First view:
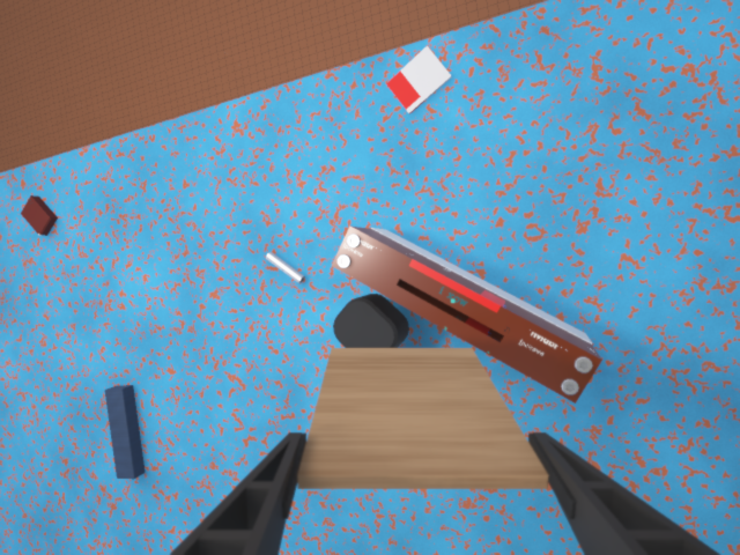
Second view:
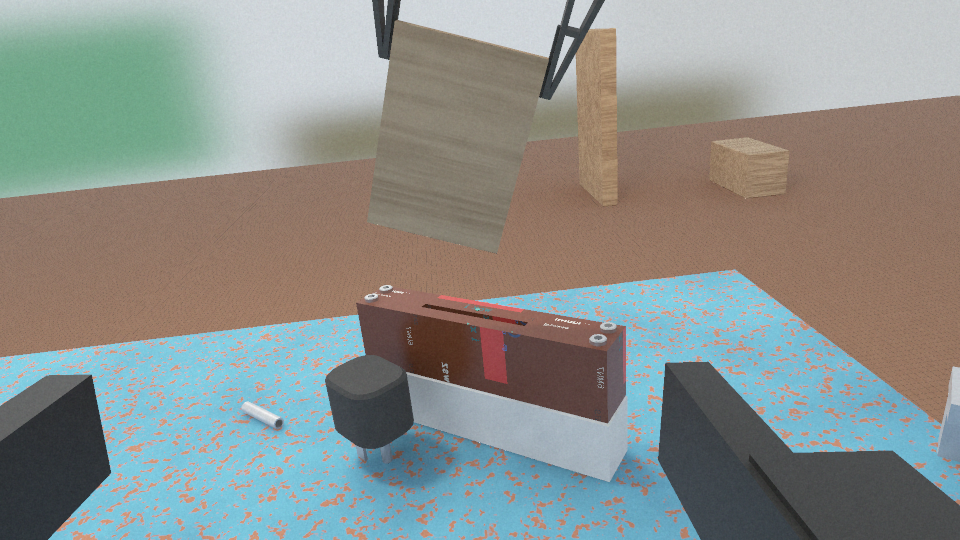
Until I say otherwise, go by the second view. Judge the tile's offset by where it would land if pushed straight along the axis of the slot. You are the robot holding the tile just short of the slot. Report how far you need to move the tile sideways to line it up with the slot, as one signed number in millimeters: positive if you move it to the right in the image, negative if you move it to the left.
+13.0 mm
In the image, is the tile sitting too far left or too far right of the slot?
Left
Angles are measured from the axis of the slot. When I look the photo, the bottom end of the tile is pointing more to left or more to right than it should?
left
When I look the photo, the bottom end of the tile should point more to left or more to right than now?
right
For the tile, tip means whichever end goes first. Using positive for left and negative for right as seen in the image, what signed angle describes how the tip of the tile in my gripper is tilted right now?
17°
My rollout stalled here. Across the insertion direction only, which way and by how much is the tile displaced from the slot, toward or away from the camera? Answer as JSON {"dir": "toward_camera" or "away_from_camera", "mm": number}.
{"dir": "toward_camera", "mm": 9.7}
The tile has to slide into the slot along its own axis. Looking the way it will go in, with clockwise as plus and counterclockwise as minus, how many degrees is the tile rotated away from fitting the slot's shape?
-26°
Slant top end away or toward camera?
away
